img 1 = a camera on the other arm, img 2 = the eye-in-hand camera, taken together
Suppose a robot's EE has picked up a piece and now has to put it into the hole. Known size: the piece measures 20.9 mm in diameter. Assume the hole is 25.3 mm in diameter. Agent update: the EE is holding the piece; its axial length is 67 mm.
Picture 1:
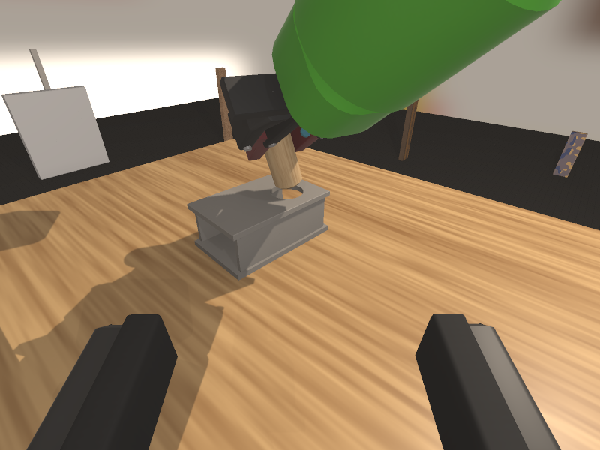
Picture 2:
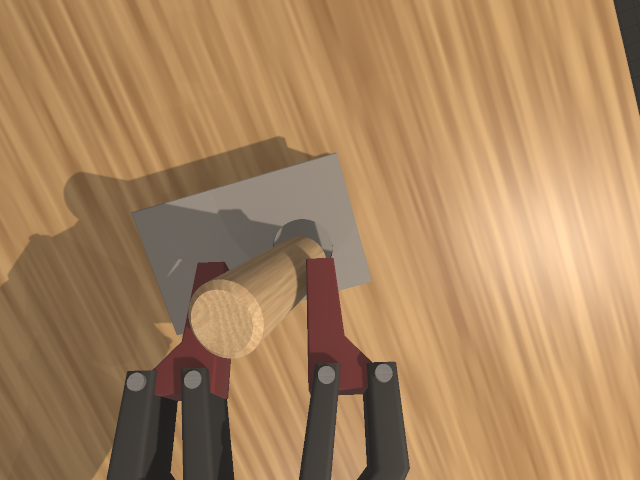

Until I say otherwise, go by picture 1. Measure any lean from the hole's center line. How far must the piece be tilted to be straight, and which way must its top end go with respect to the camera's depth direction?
7 degrees, top end away from the camera

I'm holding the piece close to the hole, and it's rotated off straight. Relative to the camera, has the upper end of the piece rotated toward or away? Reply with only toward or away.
toward

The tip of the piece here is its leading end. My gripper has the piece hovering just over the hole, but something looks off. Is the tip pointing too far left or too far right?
Too far right.

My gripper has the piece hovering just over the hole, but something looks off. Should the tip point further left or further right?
Further left.

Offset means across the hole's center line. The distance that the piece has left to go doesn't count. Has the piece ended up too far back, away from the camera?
No

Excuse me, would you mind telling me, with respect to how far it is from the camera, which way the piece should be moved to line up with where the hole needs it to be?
Farther from the camera
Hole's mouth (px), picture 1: [286, 191]
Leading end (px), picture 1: [289, 182]
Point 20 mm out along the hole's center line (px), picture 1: [286, 166]
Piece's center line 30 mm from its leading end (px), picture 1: [278, 146]
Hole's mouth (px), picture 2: [302, 248]
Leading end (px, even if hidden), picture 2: [302, 260]
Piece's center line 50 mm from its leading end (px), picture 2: [249, 300]
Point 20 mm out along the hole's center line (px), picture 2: [300, 259]
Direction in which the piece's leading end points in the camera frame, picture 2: [0.26, -0.18, 0.95]
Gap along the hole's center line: 8.5 mm
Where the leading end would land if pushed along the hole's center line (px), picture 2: [303, 256]
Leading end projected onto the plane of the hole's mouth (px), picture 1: [289, 193]

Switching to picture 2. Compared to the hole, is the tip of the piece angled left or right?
Right.

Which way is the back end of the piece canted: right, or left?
It's canted left.
